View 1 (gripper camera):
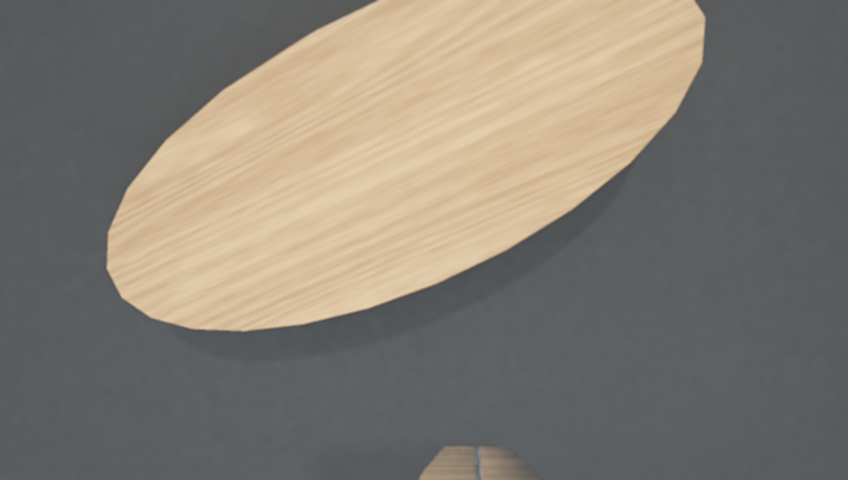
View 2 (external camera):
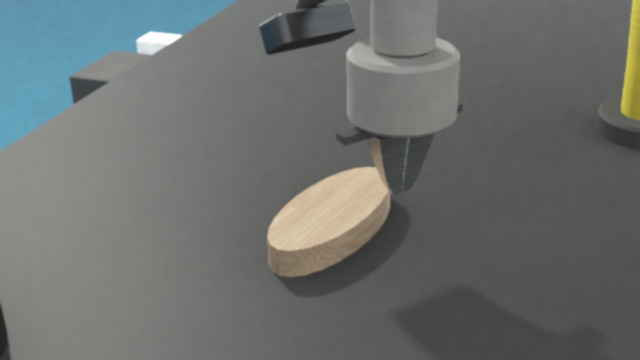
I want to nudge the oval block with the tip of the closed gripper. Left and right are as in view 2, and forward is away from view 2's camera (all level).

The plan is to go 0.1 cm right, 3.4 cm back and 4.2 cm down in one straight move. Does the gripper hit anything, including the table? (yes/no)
no
